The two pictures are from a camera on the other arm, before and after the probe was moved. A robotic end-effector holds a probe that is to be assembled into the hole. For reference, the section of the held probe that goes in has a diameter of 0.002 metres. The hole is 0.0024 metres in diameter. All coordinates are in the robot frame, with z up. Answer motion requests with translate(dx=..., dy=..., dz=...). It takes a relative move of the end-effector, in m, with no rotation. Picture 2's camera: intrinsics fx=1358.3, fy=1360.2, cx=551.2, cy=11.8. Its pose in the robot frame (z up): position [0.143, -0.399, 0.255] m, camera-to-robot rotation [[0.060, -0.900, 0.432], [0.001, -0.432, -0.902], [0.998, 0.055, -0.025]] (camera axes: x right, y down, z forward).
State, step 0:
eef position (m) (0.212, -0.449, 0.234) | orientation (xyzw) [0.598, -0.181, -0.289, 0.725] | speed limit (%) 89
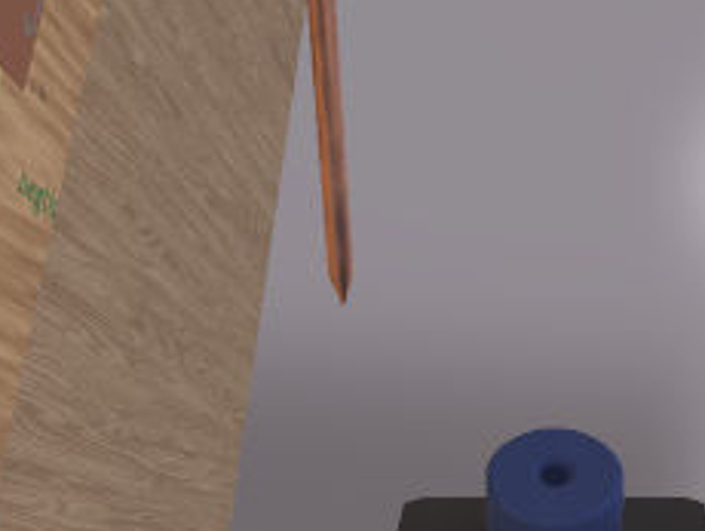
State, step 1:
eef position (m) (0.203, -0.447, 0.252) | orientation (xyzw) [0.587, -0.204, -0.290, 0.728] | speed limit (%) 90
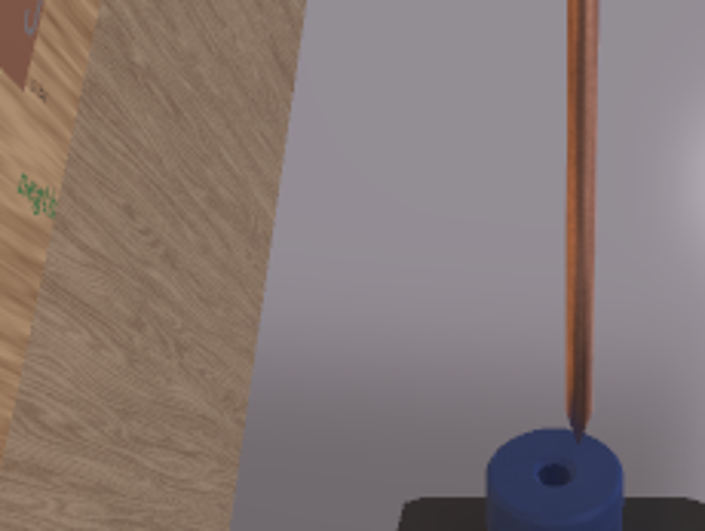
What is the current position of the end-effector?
(0.203, -0.447, 0.252)
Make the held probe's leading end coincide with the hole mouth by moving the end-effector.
translate(dx=-0.002, dy=-0.002, dz=-0.002)
